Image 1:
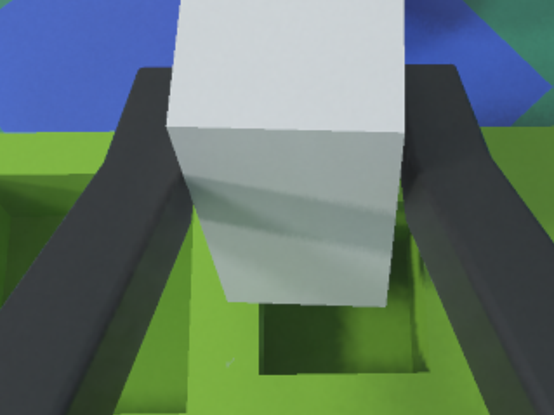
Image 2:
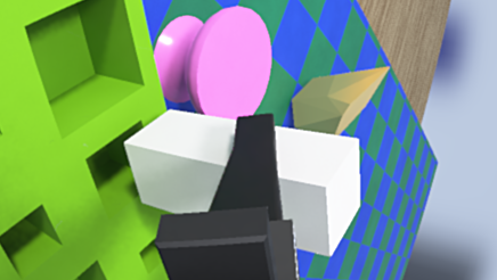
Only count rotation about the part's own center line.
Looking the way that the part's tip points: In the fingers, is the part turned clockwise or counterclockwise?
Clockwise
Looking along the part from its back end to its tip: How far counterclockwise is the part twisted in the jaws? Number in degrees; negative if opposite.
-3
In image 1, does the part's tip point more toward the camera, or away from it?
Away
